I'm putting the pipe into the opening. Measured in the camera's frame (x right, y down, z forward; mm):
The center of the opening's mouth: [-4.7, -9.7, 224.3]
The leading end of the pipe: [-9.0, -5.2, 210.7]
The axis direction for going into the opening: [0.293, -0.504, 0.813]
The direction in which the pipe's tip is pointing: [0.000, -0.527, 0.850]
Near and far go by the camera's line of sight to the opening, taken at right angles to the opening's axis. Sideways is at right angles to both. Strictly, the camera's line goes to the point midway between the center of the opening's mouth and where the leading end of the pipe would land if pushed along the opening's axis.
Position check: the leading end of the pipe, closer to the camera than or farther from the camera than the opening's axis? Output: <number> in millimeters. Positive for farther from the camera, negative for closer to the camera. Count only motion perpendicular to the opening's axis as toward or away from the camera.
-2.9
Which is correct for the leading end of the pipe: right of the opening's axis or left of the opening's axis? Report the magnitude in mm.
1.7 mm left
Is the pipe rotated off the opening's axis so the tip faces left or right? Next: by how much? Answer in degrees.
15 degrees left
